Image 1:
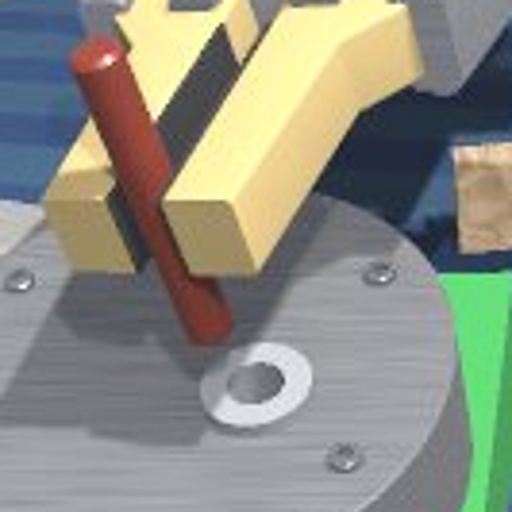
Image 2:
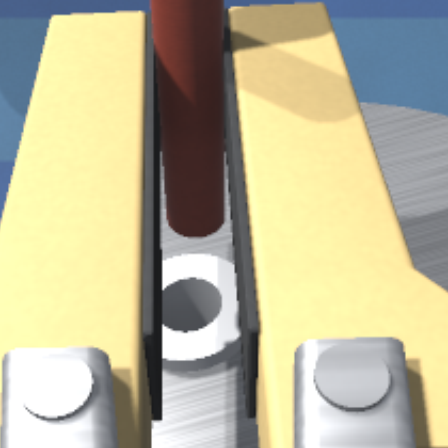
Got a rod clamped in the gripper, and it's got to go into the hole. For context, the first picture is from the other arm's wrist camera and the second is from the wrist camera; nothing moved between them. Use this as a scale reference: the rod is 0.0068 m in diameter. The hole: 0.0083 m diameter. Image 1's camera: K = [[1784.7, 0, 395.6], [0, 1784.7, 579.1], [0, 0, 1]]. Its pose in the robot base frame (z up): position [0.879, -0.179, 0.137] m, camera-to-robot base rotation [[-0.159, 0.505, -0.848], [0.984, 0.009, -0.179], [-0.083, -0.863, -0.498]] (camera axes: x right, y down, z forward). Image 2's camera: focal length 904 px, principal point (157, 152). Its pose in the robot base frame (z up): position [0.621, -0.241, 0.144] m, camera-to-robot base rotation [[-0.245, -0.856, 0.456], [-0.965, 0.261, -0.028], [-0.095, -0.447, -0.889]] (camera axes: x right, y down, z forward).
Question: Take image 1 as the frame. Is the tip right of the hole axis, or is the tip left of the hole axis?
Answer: left
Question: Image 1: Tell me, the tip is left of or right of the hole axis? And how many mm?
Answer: left, 4 mm
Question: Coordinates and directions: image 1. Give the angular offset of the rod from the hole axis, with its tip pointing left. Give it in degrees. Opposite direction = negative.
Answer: -5
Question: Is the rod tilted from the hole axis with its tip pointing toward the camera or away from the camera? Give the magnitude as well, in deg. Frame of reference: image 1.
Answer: toward, 5°
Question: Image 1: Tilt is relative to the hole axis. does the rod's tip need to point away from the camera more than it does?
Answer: yes
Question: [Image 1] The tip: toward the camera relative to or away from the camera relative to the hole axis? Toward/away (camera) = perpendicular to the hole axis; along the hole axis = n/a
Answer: toward
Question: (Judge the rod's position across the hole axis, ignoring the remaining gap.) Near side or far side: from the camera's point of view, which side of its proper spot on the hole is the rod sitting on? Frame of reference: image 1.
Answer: Near side
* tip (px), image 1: (212, 333)
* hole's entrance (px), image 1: (255, 383)
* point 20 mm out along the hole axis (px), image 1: (225, 277)
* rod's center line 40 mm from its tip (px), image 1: (106, 81)
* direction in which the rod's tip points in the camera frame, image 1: [0.24, 0.65, 0.72]
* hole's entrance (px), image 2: (188, 304)
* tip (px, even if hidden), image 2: (196, 219)
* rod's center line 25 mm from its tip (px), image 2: (188, 45)
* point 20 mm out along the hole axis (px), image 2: (159, 189)
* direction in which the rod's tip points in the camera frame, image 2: [0.06, 0.72, 0.69]
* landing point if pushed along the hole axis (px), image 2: (210, 284)
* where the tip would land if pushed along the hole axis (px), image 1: (230, 394)
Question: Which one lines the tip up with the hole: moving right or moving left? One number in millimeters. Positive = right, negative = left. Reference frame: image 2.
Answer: -3
